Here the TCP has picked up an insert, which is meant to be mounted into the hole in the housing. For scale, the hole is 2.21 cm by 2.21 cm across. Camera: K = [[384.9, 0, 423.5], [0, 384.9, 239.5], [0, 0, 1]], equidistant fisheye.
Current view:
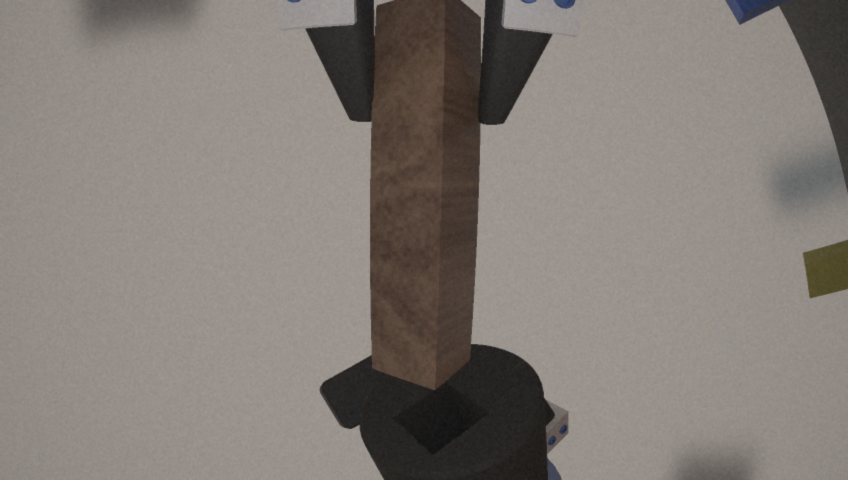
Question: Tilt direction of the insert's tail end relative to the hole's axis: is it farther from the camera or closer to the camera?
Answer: farther
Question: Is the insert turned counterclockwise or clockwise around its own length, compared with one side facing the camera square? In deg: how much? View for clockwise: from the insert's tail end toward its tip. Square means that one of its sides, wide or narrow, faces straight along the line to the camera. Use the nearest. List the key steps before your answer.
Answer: Across its tip, its midline runs from (393, 355) to (453, 374)
Square to the camera, that would run from (386, 363) to (457, 365)
So it's rolled about 32° clockwise
So: clockwise, 32 degrees
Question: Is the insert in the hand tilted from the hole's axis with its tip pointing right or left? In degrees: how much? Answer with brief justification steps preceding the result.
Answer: Tip at (422, 364)
50 mm back along its center line: (426, 182)
If it were straight, that would be at (371, 192)
The difference has a component of 58.2 px right
At about 4.18 px/mm, that's 58.2 / 4.18 = 13.9 mm
Its tail end leans asin(13.9 / 50) = 16° that way, so its tip points left
So: left, 16 degrees
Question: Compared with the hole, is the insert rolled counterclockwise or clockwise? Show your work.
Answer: Across its tip, its midline runs from (393, 355) to (453, 374)
Matched to the hole, that would run from (403, 351) to (443, 379)
So it's rolled about 23° counterclockwise
So: counterclockwise
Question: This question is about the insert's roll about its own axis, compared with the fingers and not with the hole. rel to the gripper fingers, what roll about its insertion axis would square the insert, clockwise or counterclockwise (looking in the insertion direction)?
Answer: counterclockwise
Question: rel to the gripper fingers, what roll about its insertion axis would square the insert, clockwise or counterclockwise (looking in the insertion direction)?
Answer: counterclockwise
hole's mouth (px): (439, 414)
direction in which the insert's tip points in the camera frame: [-0.02, 0.99, 0.17]
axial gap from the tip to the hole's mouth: 21.4 mm
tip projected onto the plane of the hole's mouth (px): (438, 414)
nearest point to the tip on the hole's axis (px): (423, 363)
